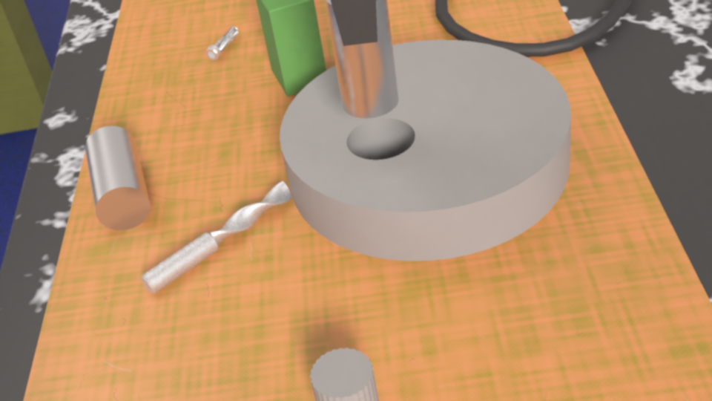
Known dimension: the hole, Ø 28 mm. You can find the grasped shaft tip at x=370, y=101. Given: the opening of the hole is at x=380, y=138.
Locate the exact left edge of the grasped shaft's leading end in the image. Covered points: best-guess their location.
x=342, y=105
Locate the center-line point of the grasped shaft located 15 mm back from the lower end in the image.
x=365, y=69
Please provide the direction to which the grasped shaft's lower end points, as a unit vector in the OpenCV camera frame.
[0.12, 0.76, 0.64]
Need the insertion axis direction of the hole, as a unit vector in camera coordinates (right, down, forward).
[0.13, 0.76, 0.64]
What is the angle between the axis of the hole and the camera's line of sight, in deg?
53.7°
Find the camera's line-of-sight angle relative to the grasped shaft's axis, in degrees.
56.1°
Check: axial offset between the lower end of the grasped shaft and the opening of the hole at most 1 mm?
no
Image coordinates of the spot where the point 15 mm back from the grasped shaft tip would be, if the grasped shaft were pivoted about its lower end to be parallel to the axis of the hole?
x=365, y=69
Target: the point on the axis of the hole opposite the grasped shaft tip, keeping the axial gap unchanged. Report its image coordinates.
x=375, y=100
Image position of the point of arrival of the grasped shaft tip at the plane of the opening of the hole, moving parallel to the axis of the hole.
x=375, y=140
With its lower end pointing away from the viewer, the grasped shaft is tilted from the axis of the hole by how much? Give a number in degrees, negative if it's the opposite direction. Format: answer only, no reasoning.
-0.1
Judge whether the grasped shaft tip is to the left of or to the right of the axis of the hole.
left
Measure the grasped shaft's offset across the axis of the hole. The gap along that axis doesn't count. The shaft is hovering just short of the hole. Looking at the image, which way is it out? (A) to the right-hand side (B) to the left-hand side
B
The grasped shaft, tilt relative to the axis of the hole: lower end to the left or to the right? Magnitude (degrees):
left, 0.3°
